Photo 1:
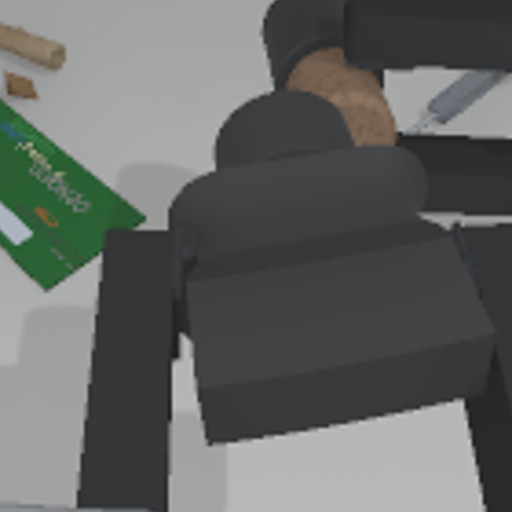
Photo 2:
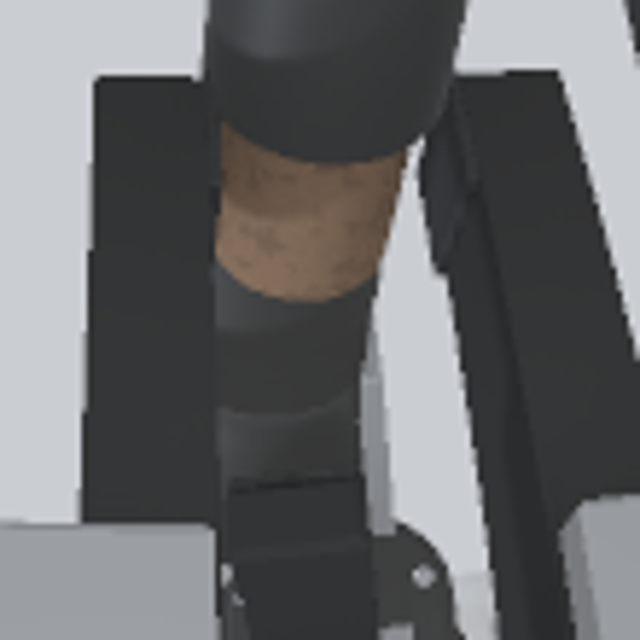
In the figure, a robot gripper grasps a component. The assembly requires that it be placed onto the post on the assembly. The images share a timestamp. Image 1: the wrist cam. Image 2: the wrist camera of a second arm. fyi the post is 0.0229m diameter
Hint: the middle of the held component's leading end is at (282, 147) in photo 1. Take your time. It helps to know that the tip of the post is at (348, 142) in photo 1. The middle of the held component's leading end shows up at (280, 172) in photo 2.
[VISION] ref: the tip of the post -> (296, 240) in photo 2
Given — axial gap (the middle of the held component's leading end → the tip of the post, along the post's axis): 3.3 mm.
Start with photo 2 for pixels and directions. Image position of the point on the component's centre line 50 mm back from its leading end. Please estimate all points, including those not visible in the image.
(276, 396)
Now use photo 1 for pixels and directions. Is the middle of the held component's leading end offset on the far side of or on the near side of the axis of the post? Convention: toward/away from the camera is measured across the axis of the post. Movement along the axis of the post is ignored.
Near side
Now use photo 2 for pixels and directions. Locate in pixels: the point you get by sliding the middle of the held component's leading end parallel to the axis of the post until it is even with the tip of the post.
(283, 156)
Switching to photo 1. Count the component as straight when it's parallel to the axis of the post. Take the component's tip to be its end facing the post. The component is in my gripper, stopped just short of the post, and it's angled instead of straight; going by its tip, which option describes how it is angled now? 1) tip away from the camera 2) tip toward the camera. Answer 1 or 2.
2
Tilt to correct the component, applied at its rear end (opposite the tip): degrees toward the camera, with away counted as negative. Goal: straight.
6.4°
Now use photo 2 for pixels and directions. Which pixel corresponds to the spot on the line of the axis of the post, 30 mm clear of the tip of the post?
(271, 373)
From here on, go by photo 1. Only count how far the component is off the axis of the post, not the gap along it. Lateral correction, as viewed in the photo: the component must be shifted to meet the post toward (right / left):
Right
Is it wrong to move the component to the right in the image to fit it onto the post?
No
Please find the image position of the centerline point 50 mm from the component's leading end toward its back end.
(328, 316)
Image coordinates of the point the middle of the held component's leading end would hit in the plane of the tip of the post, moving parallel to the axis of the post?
(280, 140)
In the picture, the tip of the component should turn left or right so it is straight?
right
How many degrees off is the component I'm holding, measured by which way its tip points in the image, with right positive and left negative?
-2.8°
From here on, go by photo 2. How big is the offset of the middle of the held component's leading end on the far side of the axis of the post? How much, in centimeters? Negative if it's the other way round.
+1.50
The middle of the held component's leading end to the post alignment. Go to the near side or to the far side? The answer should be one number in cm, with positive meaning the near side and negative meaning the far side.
+1.50
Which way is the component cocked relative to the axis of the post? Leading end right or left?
Left
